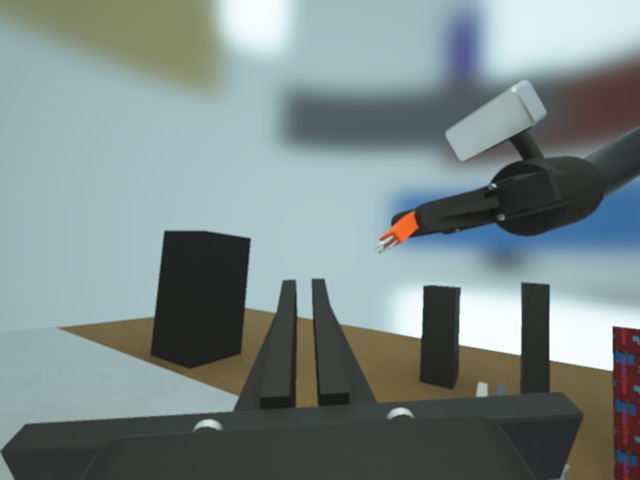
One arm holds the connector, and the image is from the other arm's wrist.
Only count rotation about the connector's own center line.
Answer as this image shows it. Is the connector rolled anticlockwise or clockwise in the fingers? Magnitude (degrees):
Anticlockwise, 7°
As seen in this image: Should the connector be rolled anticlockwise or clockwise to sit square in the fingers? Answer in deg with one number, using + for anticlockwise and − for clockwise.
-7
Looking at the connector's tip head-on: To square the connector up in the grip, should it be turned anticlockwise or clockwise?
Clockwise
